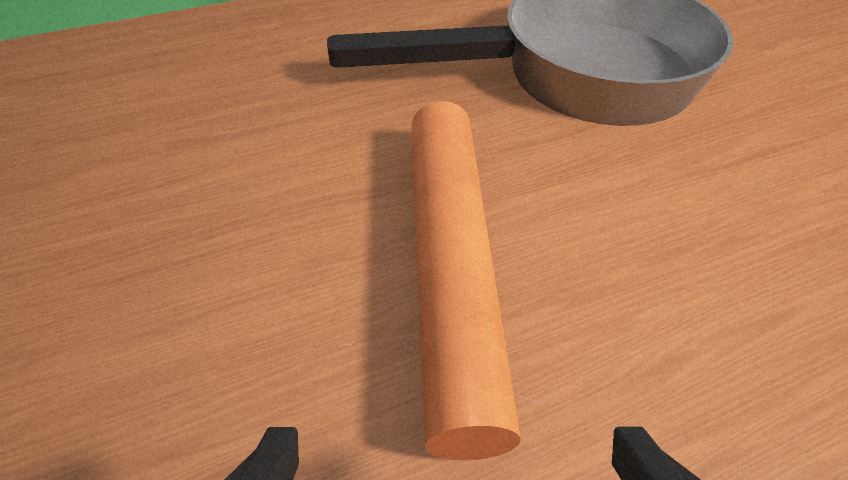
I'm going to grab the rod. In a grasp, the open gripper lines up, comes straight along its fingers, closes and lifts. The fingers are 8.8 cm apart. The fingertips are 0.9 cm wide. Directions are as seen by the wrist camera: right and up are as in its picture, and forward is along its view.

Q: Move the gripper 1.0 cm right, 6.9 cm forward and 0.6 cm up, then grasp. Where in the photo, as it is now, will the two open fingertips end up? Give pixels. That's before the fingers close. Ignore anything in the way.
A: (362, 365) and (576, 365)

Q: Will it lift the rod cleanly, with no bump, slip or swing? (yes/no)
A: no
